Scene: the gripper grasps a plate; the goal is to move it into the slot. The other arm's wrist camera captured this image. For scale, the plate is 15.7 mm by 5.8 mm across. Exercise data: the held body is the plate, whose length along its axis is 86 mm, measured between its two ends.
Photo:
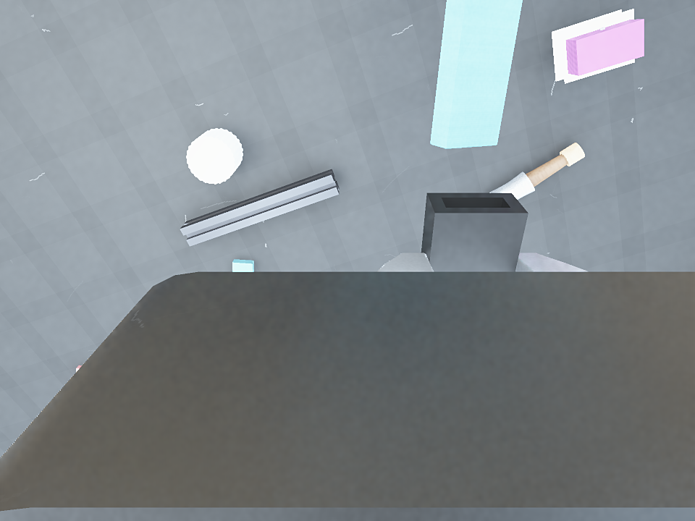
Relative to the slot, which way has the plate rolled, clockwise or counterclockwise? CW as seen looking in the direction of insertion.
Counterclockwise
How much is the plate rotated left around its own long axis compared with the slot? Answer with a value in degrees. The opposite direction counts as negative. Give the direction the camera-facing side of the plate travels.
-28
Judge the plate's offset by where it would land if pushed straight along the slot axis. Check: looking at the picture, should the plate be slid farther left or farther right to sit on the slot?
Farther right
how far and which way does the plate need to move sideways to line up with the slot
5 mm right
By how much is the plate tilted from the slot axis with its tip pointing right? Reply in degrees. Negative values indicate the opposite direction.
-1
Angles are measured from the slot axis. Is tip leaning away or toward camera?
toward
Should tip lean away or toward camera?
away
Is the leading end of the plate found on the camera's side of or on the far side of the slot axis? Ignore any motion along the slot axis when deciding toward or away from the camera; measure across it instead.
Camera's side
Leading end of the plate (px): [463, 144]
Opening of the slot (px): [475, 202]
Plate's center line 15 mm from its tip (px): [473, 77]
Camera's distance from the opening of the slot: 12.1 cm
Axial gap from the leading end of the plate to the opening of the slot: 15 mm
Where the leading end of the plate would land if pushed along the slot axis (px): [456, 203]
